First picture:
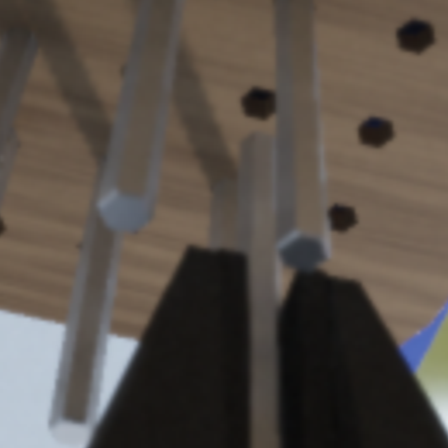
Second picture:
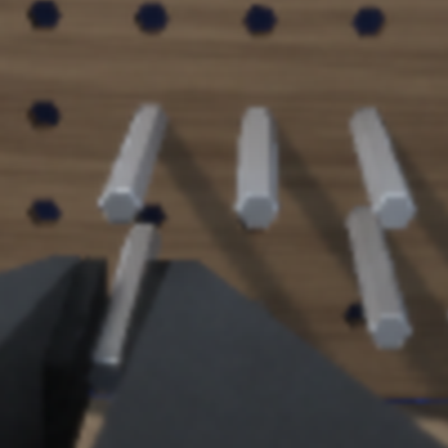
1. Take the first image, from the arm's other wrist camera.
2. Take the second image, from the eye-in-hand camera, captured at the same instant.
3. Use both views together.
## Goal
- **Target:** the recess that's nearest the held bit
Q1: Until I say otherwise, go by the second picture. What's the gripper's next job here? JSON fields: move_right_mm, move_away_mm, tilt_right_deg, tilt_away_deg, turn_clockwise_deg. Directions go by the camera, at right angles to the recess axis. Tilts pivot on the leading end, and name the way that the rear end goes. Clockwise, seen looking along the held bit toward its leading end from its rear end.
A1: {"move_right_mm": 0.0, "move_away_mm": -0.1, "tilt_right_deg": 0, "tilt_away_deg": 0, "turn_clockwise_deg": 0}
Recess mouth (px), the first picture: (259, 103)
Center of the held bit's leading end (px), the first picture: (259, 145)
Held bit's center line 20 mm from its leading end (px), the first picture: (258, 304)
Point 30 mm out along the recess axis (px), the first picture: (257, 335)
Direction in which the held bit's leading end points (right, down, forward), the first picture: [-0.08, -0.57, 0.82]
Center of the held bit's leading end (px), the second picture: (145, 237)
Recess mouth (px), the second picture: (150, 217)
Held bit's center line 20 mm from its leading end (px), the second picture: (127, 302)
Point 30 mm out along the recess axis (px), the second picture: (123, 314)
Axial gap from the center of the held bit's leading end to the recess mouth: 6.8 mm
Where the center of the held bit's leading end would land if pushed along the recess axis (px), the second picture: (150, 218)
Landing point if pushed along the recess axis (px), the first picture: (260, 103)
